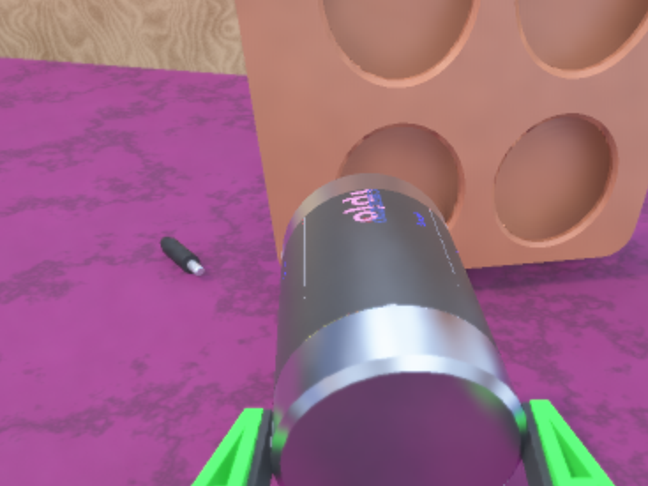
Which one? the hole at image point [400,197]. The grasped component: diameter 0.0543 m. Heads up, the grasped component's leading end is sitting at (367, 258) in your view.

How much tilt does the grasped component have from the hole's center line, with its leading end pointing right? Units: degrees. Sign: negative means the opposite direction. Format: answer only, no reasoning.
+2

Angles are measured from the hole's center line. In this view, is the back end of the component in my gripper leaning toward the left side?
Yes

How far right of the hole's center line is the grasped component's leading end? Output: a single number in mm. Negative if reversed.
-19

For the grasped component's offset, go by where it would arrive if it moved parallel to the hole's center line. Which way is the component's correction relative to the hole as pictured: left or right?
Right

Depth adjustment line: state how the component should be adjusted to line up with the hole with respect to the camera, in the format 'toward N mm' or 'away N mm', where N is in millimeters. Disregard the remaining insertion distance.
away 23 mm

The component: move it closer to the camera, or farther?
Farther
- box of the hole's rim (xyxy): [338, 128, 460, 255]
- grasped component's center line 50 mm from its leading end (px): (382, 350)
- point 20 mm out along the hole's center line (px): (407, 215)
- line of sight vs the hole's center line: 24°
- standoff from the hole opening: 86 mm
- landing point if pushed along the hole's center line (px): (343, 163)
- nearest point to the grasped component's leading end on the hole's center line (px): (440, 295)
